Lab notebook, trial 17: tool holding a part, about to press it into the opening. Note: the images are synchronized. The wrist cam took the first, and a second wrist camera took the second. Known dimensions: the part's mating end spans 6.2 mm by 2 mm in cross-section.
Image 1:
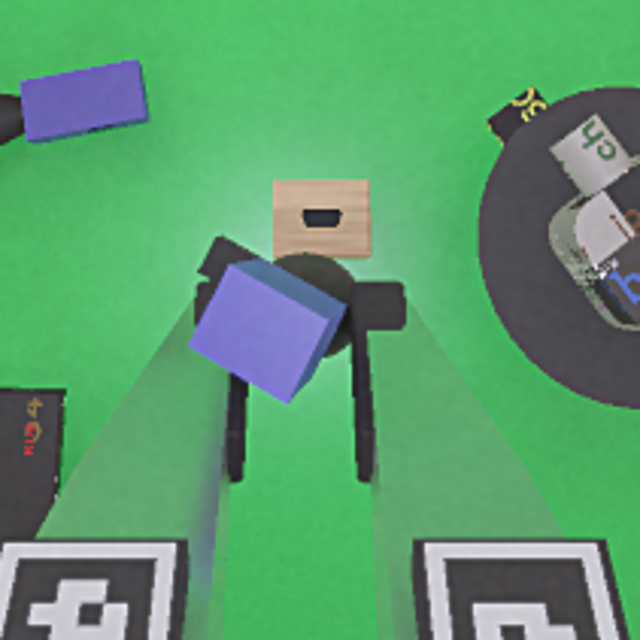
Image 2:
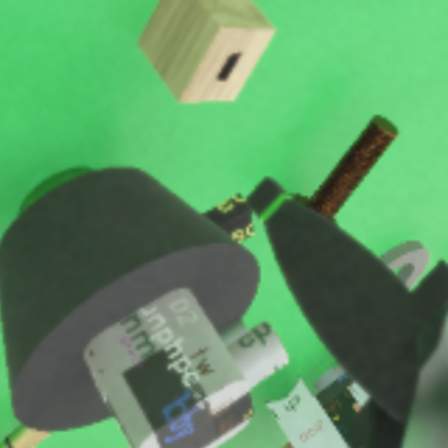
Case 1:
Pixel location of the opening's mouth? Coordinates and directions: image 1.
(321,218)
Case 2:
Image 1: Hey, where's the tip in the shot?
(331,292)
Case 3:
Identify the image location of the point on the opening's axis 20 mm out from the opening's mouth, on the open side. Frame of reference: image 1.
(323,213)
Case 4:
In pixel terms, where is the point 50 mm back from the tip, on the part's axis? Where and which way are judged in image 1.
(290,315)
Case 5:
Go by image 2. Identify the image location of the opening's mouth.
(228,67)
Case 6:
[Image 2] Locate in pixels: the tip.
(257,189)
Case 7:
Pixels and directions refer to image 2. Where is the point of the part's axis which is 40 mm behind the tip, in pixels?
(409,367)
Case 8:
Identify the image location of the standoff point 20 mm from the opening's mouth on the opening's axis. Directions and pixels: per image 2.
(285,142)
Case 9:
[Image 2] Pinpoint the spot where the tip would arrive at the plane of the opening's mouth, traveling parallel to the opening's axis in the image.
(173,71)
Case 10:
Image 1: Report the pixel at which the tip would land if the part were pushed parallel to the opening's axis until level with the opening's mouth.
(327,289)
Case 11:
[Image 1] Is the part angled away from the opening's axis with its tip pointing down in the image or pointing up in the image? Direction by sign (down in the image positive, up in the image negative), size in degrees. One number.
-2
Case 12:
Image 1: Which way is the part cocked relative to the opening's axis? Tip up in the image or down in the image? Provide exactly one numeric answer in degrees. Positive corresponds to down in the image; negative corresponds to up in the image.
-2
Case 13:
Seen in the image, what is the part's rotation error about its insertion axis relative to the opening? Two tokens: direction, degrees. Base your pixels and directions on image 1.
clockwise 28
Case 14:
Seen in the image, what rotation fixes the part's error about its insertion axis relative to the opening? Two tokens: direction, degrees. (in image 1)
anticlockwise 28
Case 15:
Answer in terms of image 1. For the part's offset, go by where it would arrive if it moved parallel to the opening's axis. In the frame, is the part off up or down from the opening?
down
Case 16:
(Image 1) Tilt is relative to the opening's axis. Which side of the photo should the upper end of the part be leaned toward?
The right.
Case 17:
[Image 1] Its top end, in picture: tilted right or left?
left
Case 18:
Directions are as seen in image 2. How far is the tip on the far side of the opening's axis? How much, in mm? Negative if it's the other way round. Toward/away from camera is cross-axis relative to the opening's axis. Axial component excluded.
-8.9
